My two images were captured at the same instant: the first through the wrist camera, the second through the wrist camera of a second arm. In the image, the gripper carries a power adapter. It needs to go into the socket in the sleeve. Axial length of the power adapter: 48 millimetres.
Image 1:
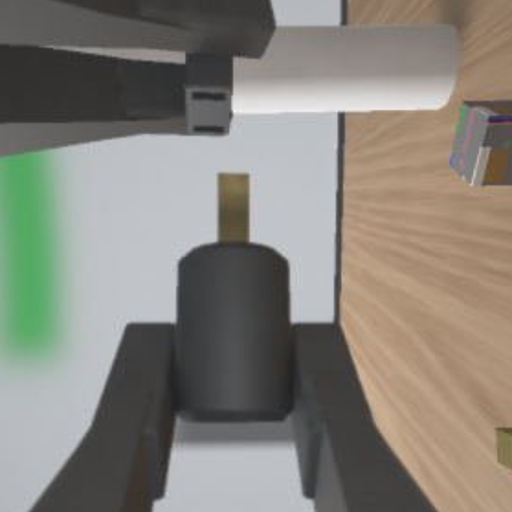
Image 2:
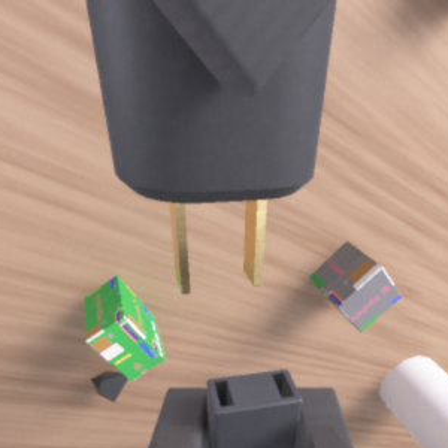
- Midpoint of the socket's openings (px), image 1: (208, 113)
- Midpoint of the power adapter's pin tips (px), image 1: (233, 188)
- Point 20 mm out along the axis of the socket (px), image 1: (207, 191)
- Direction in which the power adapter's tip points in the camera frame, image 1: [-0.01, -0.97, 0.24]
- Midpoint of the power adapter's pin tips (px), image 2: (218, 283)
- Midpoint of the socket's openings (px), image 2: (253, 389)
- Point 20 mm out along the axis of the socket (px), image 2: (258, 305)
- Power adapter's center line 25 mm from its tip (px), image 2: (216, 119)
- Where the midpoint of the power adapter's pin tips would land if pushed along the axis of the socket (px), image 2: (219, 376)
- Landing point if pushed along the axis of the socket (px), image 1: (233, 97)
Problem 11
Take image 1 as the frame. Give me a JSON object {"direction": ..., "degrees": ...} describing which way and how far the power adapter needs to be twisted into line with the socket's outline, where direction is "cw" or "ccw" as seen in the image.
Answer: {"direction": "cw", "degrees": 3}
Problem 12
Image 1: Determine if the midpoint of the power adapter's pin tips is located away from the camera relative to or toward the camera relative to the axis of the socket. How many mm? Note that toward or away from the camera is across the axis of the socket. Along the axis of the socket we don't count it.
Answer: Toward, 6 mm
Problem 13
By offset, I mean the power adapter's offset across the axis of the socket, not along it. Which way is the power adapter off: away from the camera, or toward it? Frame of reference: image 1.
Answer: toward
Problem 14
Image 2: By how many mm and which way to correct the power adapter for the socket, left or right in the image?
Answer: 7 mm right
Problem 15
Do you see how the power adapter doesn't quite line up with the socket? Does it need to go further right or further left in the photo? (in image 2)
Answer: It needs to go further right.
